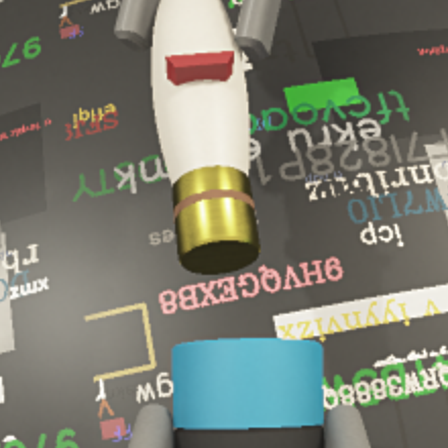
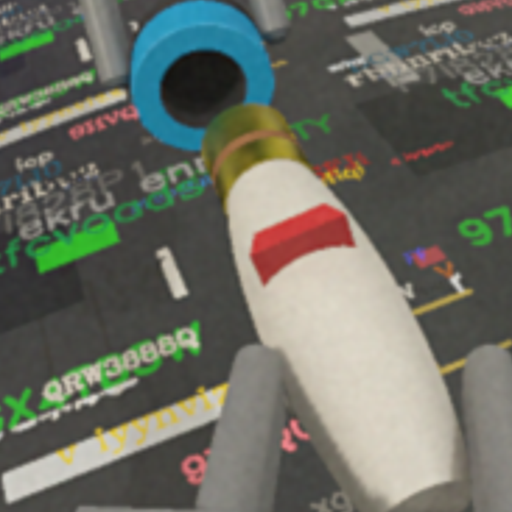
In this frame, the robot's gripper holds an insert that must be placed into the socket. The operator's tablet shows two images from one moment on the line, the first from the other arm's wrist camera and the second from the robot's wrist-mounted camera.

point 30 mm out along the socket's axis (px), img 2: [216, 156]
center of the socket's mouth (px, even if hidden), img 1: [246, 345]
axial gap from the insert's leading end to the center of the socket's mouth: 19 mm
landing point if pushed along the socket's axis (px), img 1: [221, 348]
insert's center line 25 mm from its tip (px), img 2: [284, 223]
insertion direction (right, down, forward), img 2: [-0.24, -0.67, 0.71]
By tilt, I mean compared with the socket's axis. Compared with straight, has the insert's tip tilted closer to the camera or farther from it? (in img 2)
Closer to the camera.
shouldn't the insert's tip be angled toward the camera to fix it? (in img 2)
no
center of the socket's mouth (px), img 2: [203, 89]
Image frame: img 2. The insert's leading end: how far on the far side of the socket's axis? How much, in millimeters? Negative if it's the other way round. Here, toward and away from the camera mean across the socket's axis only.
+4
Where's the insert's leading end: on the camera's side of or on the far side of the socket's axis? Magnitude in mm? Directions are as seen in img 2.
4 mm to the far side
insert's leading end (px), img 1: [220, 258]
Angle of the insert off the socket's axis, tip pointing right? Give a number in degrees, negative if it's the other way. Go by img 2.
-7
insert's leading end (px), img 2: [243, 139]
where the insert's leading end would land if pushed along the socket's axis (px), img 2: [233, 99]
